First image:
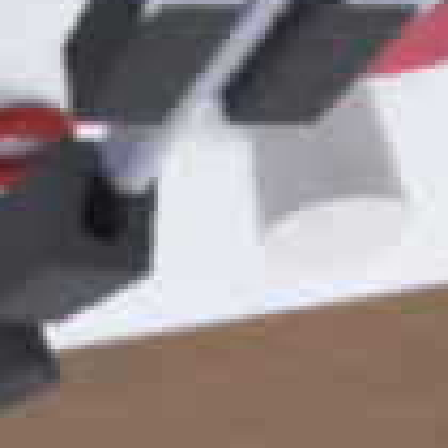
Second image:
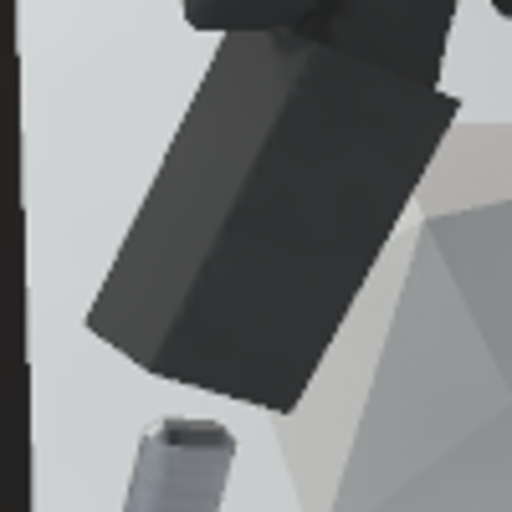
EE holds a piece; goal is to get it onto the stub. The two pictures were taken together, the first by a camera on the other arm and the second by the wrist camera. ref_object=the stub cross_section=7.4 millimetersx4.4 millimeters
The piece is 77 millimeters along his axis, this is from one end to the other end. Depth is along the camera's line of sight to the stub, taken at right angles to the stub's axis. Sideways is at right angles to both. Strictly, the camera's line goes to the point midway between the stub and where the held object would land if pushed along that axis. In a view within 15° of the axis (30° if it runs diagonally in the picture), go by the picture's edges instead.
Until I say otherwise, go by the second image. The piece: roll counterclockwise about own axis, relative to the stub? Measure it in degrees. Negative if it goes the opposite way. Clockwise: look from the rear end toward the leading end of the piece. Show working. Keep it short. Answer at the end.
Across its leading end, its midline runs from x=112, y=348 to x=254, y=390
Matched to the stub, that would run from x=108, y=344 to x=259, y=394
So it's rolled about 6° counterclockwise
So: +6

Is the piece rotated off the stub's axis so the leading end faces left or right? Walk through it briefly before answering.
Leading end at x=184, y=369
20 mm back along its center line: x=312, y=121
If it were straight, that would be at x=252, y=108
The difference has a component of 62.6 px right
At about 14.95 px/mm, that's 62.6 / 14.95 = 4.2 mm
Its rear end leans asin(4.2 / 20) = 12° that way, so its leading end points left
So: Left

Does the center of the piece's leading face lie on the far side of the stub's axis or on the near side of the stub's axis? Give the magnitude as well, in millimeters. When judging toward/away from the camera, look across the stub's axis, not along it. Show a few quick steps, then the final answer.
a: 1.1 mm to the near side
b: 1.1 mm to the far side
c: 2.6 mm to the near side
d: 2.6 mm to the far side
The second image: leading end at x=184, y=369, stub at x=193, y=424
The first image: leading end at x=105, y=205, stub at x=121, y=164
Let g be the gap along the axis, d the offset away from the second image's camera, and s the offset to the right in the second image
s ≈ -1.6 mm
In the second image it looks 3.9 mm out along the axis: 0.95 g + 0.31 d = 3.9
In the first image it looks 4.0 mm out along the axis: 0.62 g - 0.73 d - 0.29 s = 4.0
Solving: g = 4.5 mm, d = -1.1 mm
So: a

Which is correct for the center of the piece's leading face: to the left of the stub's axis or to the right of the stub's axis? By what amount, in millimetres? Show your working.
Leading end at x=184, y=369, stub at x=193, y=424
Gap along the axis ≈ 4.5 mm
Pushed straight on, it lands at x=170, y=423
Its miss has a component of 21.9 px left
Scale that way ≈ 13.72 px/mm
Offset = 21.9 / 13.72 = 1.6 mm
So: Left, 1.6 mm

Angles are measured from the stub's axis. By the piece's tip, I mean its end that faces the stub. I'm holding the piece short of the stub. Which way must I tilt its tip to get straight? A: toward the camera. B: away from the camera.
B

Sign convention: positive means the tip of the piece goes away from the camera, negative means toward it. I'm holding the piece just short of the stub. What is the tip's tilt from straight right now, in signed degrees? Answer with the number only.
-7
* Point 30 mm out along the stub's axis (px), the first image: x=22, y=302
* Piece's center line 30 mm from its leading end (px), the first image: x=6, y=275
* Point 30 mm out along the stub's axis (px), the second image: x=297, y=31
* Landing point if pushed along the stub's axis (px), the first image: x=123, y=181
